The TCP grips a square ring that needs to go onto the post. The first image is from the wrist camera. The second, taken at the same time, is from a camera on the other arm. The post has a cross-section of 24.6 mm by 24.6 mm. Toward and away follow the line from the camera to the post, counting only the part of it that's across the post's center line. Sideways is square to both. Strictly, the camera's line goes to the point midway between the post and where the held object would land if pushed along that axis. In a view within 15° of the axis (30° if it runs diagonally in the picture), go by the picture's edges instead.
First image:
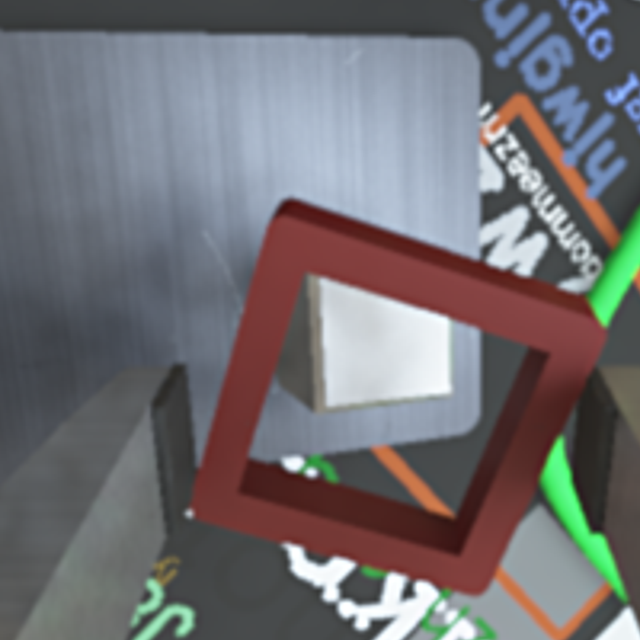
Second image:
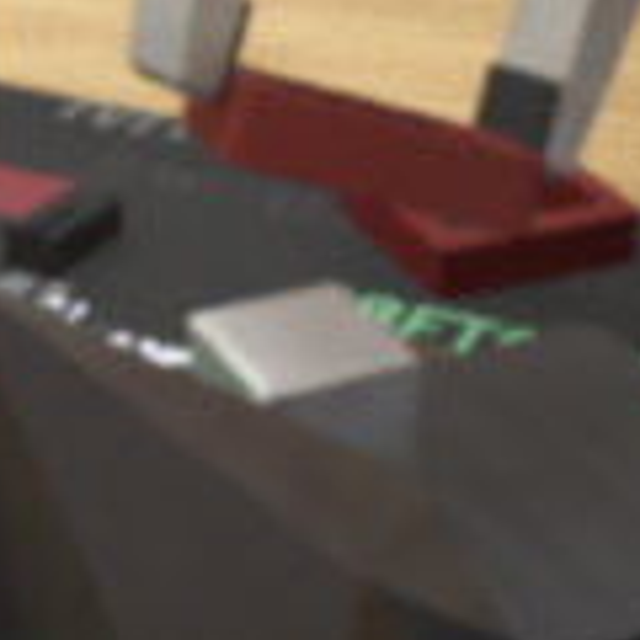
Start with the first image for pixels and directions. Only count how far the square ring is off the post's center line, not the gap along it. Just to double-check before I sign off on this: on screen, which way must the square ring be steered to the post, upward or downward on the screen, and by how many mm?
Upward, 8 mm

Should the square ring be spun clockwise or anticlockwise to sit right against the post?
anticlockwise

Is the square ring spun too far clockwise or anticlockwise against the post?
clockwise

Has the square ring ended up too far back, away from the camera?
No

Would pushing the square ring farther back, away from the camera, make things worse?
No

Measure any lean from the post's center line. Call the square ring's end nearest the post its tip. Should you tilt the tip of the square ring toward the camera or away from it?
toward

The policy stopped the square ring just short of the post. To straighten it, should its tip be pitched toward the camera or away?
Its tip should be pitched toward the camera.

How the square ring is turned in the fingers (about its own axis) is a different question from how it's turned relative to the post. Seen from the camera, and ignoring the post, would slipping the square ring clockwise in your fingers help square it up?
No

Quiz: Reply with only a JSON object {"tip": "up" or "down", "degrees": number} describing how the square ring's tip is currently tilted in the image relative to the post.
{"tip": "up", "degrees": 19.1}

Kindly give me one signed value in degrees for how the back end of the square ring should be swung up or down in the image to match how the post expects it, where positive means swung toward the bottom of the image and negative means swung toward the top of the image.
-19.1°
